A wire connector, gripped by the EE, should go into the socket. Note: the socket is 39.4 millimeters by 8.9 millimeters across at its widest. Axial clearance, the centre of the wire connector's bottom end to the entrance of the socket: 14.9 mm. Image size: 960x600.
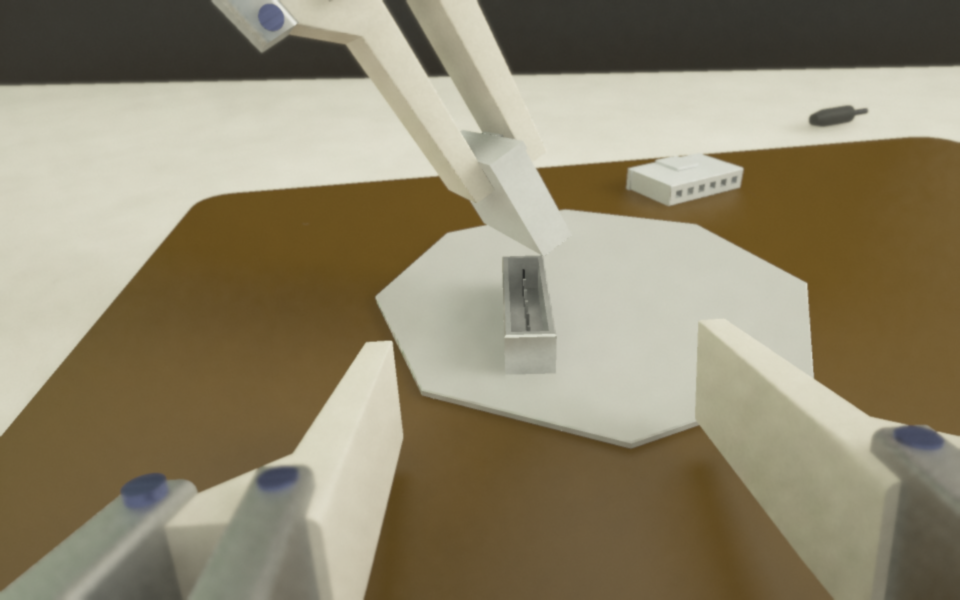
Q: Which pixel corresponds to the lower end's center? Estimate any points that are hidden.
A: [523, 229]

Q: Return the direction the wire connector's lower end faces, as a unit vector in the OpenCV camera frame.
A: [0.50, 0.74, 0.46]

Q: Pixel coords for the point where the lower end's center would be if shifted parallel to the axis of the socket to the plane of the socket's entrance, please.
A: [524, 279]

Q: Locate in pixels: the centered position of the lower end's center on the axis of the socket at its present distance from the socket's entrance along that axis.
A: [525, 239]

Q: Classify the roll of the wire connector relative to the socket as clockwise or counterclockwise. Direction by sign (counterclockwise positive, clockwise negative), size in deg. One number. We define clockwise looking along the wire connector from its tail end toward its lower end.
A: 24.2

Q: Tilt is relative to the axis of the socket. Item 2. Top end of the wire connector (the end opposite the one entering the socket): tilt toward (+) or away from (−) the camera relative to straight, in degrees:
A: 3.3°

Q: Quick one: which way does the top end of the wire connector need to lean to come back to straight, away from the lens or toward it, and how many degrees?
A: Away from the lens, 3.3°

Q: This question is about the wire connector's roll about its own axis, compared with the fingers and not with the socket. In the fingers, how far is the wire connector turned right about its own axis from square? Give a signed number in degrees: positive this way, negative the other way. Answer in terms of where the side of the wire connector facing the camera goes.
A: 0.0

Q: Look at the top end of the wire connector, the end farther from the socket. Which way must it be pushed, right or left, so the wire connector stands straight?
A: Right

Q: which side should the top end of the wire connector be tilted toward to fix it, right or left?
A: right

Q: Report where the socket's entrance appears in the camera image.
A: [526, 290]

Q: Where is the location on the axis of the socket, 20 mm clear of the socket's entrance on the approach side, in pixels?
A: [525, 220]

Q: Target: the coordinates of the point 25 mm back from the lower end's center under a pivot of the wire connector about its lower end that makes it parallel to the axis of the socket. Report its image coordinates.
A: [523, 133]

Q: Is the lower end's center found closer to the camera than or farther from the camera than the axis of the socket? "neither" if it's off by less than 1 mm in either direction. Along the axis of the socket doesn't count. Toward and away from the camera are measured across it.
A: Farther
